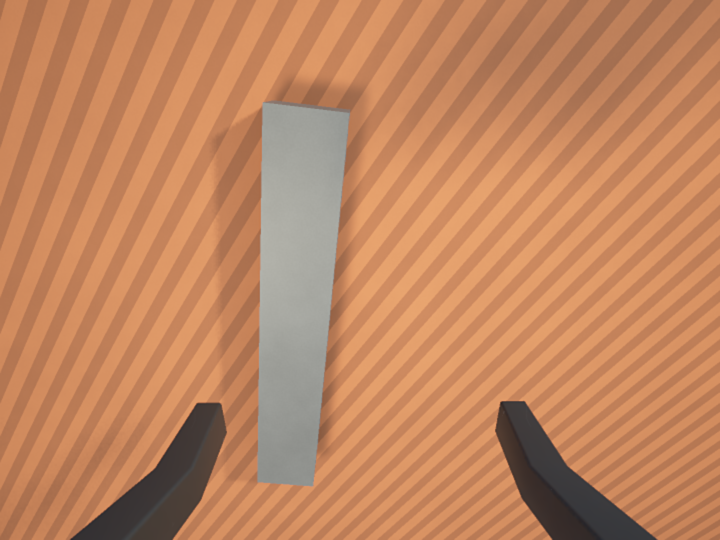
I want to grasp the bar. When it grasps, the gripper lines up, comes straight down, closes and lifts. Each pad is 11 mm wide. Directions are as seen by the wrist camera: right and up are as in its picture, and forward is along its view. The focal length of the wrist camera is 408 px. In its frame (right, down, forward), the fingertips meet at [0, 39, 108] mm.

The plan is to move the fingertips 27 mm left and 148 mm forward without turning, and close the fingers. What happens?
It's held firmly, and lifts cleanly.

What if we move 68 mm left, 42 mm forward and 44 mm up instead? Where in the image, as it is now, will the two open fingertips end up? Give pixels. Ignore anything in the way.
[77, 256] and [273, 255]

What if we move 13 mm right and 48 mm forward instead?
[300, 372] and [489, 371]
